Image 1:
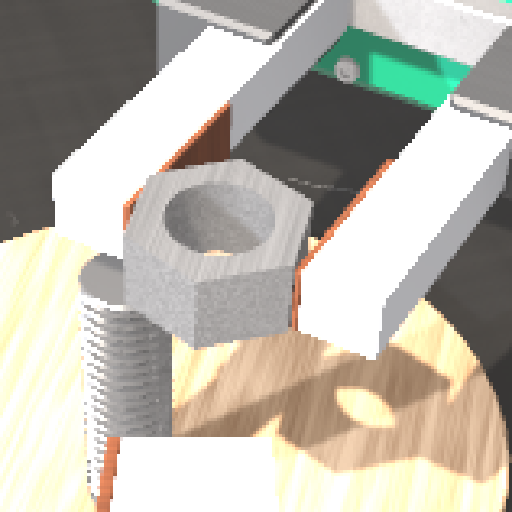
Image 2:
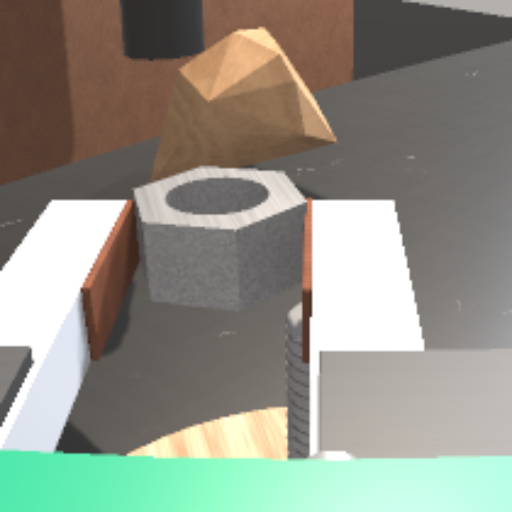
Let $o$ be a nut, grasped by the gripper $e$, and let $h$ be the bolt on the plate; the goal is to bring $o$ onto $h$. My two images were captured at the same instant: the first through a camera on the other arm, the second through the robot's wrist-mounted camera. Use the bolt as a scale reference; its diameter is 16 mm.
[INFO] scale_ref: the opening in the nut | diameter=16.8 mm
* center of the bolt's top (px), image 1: (125, 276)
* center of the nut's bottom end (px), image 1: (216, 287)
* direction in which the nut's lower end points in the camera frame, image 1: [-0.03, 0.64, 0.77]
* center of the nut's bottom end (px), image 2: (221, 271)
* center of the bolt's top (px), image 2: (331, 317)
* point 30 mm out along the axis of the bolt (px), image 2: (332, 146)
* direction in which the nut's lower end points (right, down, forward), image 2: [0.01, 0.91, 0.41]
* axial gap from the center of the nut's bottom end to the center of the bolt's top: 8 mm
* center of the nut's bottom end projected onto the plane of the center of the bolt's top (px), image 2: (224, 311)
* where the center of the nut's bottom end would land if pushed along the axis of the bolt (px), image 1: (215, 323)

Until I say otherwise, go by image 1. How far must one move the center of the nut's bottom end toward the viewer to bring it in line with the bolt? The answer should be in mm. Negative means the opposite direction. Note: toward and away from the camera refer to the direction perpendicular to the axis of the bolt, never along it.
-11

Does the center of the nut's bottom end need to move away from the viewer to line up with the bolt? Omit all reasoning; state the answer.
yes

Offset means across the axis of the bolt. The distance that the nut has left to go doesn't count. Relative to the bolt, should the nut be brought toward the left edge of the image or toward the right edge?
It should be brought toward the left edge.

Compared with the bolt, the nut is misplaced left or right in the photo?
Right
